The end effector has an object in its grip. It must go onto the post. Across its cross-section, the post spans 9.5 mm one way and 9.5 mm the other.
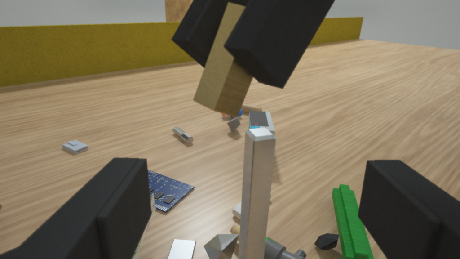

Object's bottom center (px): (216, 107)
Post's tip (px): (260, 131)
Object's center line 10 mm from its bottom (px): (225, 82)
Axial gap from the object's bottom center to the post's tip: 10 mm
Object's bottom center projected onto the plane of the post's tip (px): (215, 132)

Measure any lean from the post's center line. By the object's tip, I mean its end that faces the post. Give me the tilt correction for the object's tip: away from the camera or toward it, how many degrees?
Away from the camera, 13°

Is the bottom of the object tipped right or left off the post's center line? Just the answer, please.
Left

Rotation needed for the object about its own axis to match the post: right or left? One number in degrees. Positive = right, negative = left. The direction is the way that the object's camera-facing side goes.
-8
